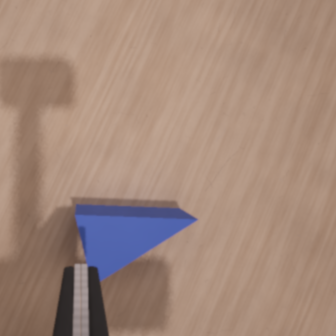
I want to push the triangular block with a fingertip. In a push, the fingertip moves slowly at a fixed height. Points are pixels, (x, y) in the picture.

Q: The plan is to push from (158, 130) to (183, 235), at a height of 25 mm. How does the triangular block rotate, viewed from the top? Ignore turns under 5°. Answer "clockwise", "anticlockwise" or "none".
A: clockwise
